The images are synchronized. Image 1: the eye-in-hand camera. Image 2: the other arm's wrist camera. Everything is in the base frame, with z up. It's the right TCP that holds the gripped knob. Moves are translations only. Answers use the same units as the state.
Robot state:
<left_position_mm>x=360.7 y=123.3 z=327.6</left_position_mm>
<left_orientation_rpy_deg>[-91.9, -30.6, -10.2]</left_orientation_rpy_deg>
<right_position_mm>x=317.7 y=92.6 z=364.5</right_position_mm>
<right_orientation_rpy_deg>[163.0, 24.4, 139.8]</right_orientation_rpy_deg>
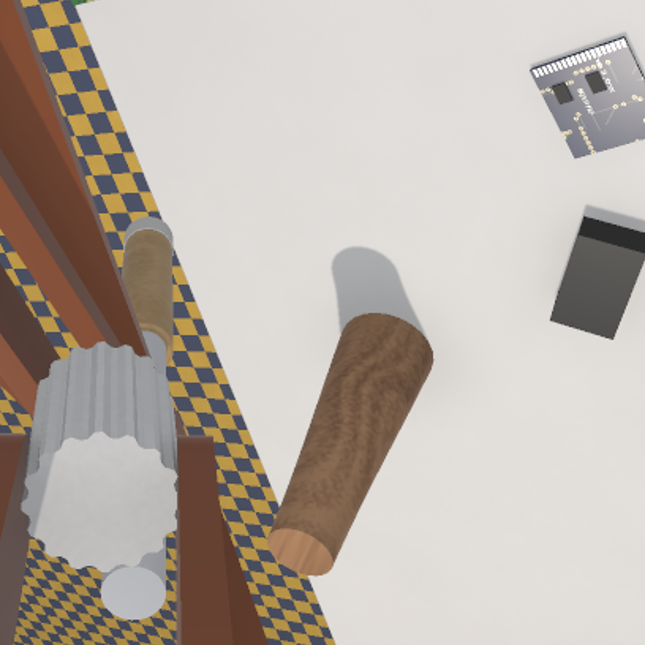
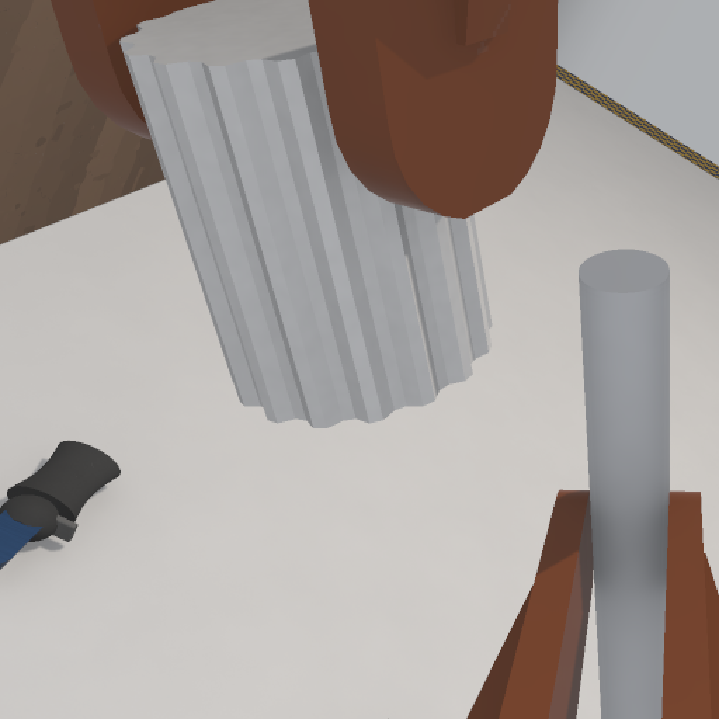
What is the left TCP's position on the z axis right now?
327.6 mm
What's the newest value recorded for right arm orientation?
[163.0, 24.4, 139.8]
